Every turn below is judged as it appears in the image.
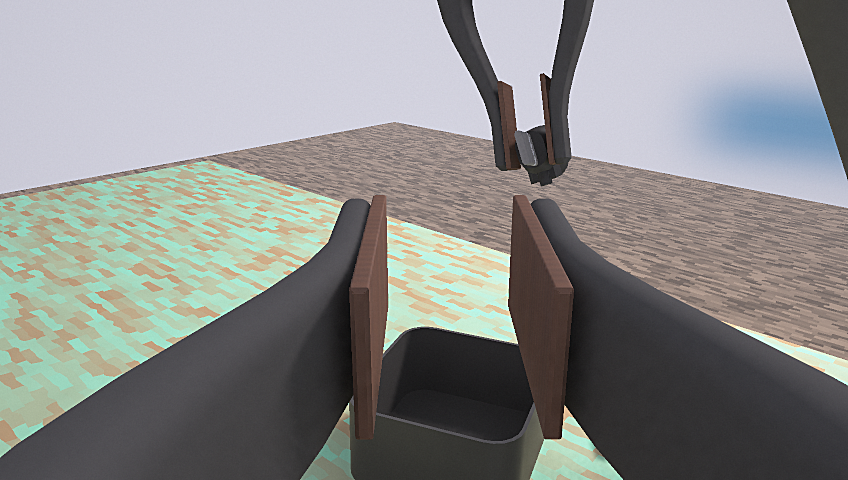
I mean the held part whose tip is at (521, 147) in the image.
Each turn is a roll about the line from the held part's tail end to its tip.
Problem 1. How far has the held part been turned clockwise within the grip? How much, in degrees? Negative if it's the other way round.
-11
